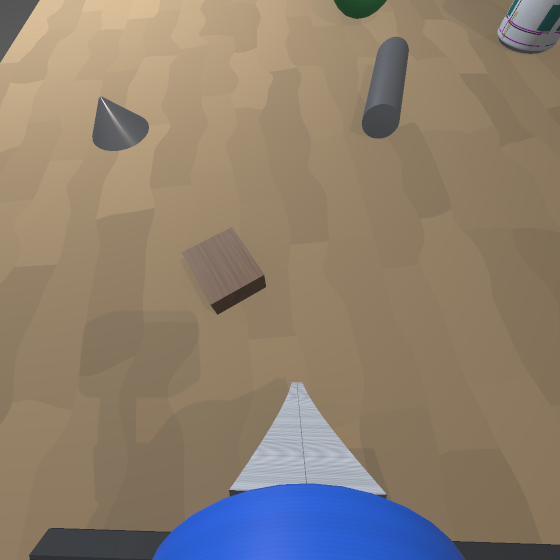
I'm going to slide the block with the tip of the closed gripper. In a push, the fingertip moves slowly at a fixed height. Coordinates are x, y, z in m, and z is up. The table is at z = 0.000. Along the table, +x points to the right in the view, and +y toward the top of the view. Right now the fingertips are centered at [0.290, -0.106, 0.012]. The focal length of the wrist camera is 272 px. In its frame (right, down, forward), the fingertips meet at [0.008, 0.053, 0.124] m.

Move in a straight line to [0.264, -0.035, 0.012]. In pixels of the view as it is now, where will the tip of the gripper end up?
[247, 261]

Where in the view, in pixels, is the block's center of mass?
[224, 270]

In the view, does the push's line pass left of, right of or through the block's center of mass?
Right of it

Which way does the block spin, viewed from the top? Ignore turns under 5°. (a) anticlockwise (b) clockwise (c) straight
a

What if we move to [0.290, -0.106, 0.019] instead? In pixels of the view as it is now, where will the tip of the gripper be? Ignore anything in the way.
[297, 396]

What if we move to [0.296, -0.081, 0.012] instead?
[307, 342]

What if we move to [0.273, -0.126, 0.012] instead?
[256, 450]

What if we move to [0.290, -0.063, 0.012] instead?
[294, 308]

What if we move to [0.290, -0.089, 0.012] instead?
[295, 359]

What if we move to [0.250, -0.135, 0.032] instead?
[184, 486]
